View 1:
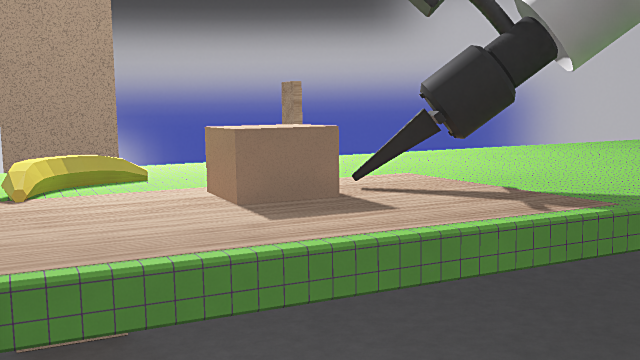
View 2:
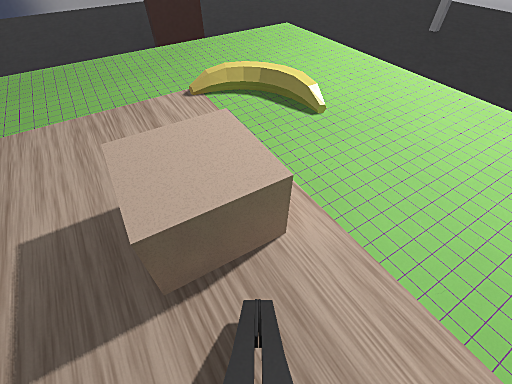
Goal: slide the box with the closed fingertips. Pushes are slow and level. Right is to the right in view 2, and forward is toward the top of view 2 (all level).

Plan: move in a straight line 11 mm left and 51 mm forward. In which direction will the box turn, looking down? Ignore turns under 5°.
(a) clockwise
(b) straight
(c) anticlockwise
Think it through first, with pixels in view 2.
The push goes from (257, 304) to (241, 225).
In view 2, it goes mostly up.
The center of mass is at (198, 191). Projected to the push's height, it's at (203, 209).
The push's line passes right of the center of mass.
Pushing up, right of the center of mass, turns it counterclockwise.
Answer: c

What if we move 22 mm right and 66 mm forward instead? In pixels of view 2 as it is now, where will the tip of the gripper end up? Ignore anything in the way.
(289, 208)
